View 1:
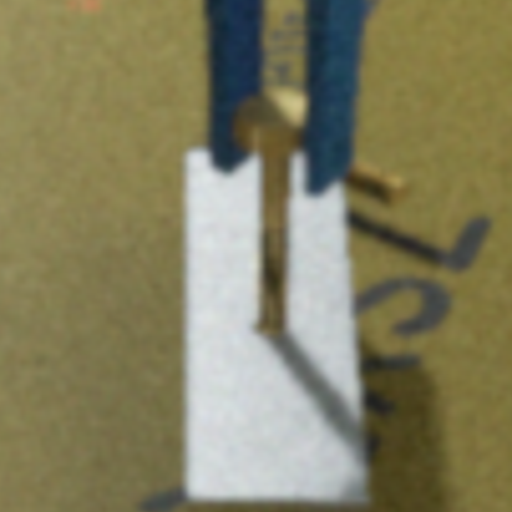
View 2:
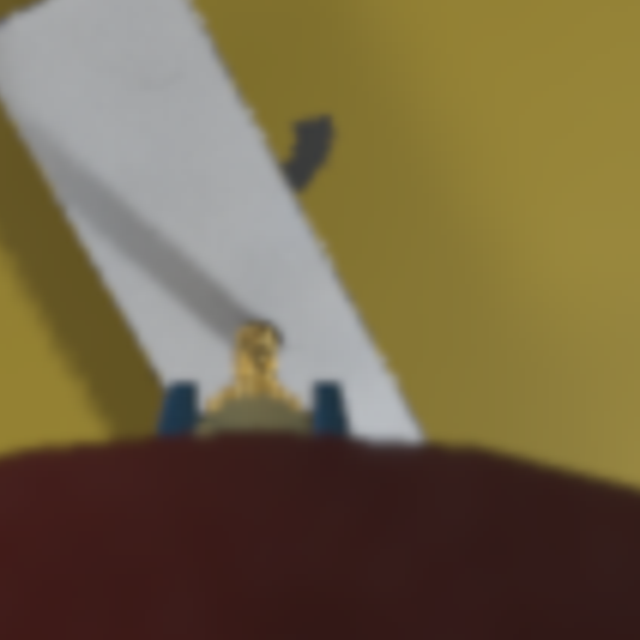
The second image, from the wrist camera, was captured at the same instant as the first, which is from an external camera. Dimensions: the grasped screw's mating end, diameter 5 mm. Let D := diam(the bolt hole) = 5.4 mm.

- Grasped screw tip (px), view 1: [272, 327]
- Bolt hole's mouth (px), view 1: [267, 328]
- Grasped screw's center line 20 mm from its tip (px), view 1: [275, 202]
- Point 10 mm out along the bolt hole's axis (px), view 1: [269, 266]
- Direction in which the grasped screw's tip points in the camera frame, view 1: [-0.02, 0.86, 0.51]
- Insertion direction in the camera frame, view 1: [-0.02, 0.86, 0.51]
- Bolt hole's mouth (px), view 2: [259, 340]
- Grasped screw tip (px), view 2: [255, 343]
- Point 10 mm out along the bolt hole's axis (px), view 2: [259, 367]
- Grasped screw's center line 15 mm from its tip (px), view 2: [255, 385]
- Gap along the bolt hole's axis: 0 mm
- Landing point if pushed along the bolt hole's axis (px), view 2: [255, 342]
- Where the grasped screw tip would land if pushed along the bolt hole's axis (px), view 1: [272, 328]
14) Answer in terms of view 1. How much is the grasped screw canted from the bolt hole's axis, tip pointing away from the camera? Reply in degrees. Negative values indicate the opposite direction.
0
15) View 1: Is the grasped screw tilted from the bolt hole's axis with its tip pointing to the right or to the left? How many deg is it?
0 deg
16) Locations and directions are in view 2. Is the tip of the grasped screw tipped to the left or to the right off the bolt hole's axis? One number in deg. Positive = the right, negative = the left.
0
